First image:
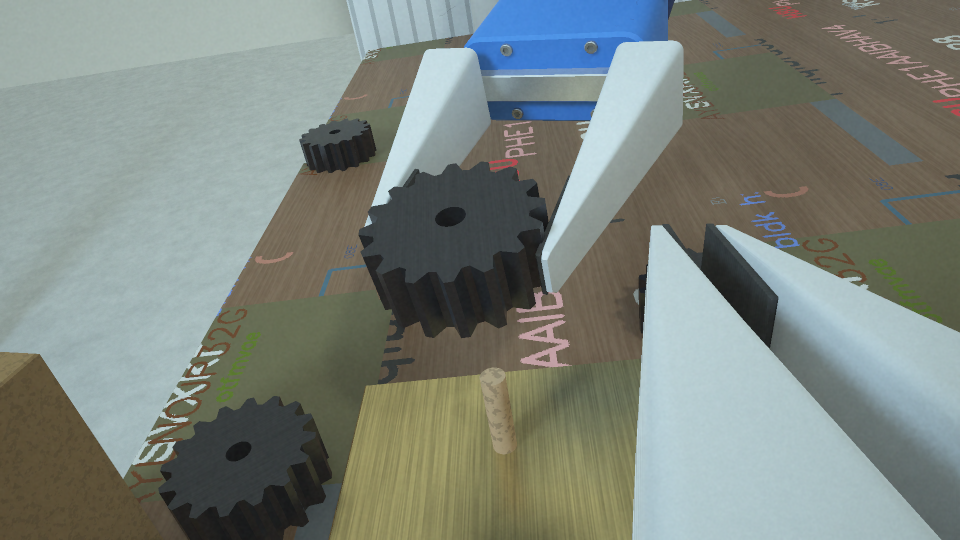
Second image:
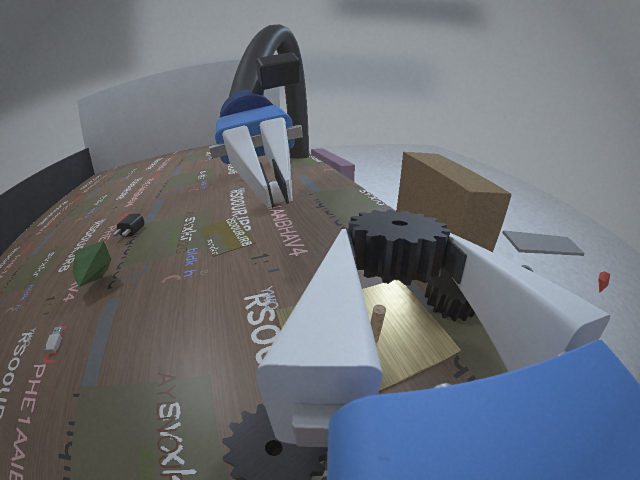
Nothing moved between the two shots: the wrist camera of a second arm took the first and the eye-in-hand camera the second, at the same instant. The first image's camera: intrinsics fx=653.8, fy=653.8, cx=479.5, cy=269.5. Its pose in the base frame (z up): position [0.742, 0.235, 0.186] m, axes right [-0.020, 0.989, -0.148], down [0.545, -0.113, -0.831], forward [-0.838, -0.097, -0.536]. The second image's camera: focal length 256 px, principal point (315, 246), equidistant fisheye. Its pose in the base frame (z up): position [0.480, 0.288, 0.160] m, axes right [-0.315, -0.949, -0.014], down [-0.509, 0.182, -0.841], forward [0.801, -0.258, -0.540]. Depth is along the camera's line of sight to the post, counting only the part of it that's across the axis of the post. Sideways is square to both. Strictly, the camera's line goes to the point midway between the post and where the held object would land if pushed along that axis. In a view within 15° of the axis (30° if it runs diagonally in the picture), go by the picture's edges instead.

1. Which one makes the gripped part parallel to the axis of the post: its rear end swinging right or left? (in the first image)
right
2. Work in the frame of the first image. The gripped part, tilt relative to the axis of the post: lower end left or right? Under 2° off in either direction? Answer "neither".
right
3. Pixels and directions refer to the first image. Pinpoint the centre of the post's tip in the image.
(492, 376)
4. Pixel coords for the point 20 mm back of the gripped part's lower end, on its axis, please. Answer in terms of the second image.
(399, 225)
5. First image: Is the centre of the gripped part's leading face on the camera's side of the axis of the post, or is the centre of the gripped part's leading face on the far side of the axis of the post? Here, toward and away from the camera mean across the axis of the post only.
far side
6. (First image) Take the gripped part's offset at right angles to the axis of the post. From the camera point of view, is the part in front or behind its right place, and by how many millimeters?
Behind, 3 mm
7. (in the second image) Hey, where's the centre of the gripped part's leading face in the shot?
(395, 259)
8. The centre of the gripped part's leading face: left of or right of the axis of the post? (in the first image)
left
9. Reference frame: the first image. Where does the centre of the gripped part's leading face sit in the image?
(466, 271)
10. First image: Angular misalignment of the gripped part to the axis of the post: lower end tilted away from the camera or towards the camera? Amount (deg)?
away, 9°
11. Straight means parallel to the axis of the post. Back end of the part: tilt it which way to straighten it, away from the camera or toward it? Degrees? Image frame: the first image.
Away from the camera, 9°
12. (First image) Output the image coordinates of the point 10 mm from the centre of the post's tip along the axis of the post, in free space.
(488, 353)
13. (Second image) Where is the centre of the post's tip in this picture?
(379, 309)
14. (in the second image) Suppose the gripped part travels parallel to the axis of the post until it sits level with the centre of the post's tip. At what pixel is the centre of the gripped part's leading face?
(384, 310)
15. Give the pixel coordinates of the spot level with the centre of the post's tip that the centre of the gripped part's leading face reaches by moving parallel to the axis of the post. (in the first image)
(485, 371)
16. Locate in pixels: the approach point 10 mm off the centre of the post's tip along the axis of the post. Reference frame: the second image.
(382, 298)
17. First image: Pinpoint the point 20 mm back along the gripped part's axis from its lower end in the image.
(451, 221)
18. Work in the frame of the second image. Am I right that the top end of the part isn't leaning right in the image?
Yes
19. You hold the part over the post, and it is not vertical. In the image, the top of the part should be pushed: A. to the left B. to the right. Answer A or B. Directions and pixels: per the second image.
B
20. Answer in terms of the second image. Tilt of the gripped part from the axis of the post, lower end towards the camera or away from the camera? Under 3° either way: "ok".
towards
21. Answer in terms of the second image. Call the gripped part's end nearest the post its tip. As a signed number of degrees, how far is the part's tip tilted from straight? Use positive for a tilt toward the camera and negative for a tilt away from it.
+9°
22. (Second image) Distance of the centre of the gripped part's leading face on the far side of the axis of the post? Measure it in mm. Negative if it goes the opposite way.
-1
